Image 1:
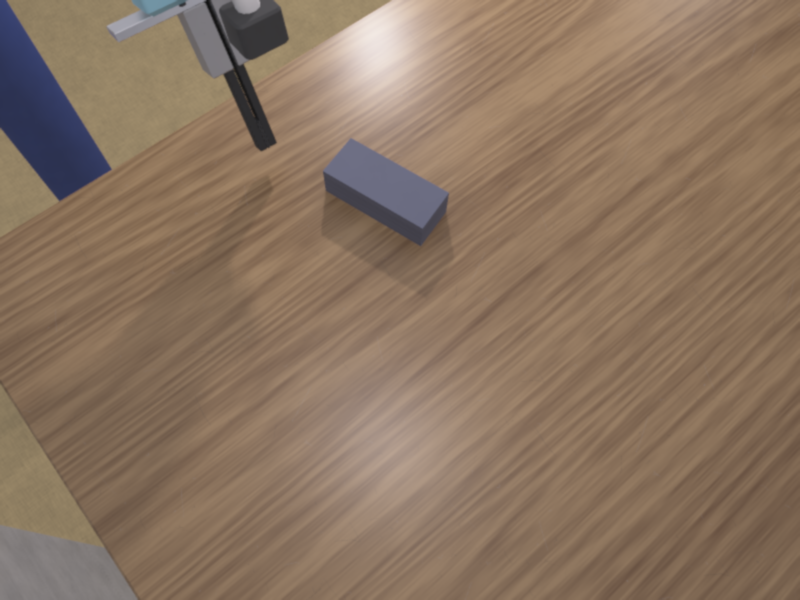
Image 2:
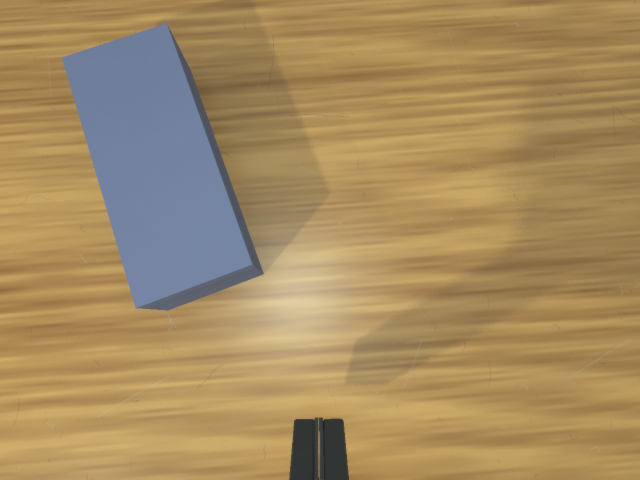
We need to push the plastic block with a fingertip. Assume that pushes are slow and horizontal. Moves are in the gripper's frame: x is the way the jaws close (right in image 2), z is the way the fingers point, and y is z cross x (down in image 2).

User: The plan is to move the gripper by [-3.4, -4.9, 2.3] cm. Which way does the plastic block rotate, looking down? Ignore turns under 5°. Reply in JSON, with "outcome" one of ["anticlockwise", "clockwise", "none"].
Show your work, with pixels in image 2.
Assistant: The push goes from [318, 433] to [215, 257].
In image 2, it goes mostly up.
The center of mass is at [167, 170]. Projected to the push's height, it's at [161, 165].
The push's line passes through the center of mass.
Pushing up, through the center of mass, slides it with almost no turn.
Answer: {"outcome": "none"}

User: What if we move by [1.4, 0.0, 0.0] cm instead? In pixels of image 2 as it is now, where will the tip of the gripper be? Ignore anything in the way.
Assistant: [364, 432]
